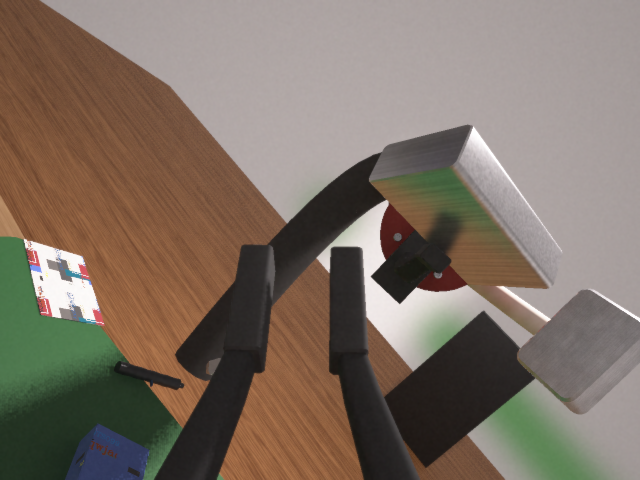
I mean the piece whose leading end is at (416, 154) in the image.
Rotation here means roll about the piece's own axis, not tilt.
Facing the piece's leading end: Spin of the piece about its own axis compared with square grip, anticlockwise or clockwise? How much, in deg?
Anticlockwise, 30°
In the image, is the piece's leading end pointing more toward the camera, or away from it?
Toward
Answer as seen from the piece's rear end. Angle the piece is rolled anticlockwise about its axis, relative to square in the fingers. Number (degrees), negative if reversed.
-30
